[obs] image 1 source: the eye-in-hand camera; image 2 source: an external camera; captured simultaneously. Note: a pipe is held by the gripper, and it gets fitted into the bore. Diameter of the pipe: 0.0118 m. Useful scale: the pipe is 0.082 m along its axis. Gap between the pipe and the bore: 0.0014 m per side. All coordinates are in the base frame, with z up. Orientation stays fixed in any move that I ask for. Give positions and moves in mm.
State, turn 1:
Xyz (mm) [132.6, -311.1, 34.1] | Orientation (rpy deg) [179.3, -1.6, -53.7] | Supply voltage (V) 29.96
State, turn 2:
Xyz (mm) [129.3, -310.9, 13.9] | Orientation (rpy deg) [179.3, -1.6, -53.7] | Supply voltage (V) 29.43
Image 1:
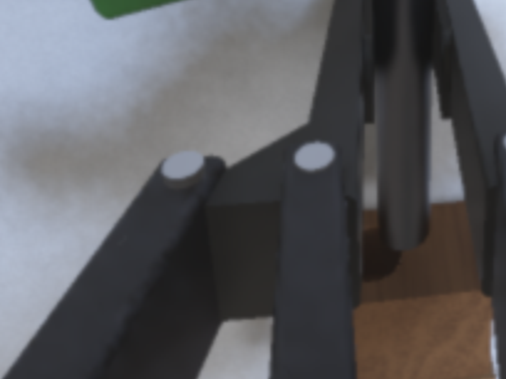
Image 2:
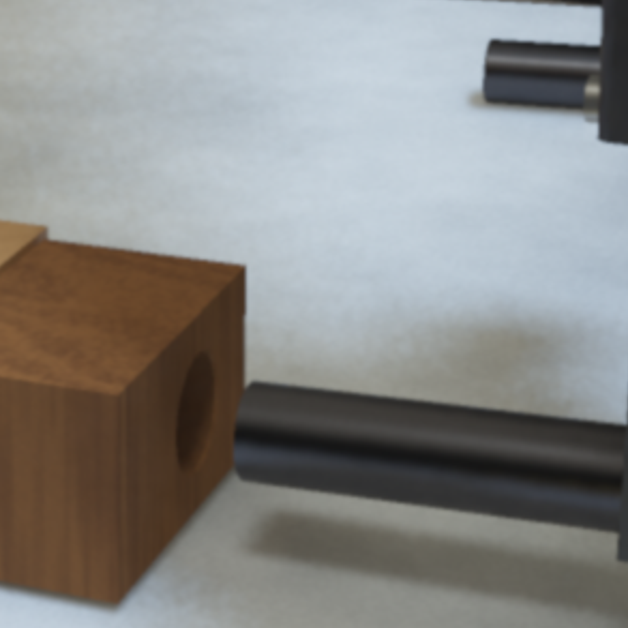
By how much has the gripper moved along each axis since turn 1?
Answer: [-3.3, 0.2, -20.2]

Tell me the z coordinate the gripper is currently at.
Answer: 13.9 mm
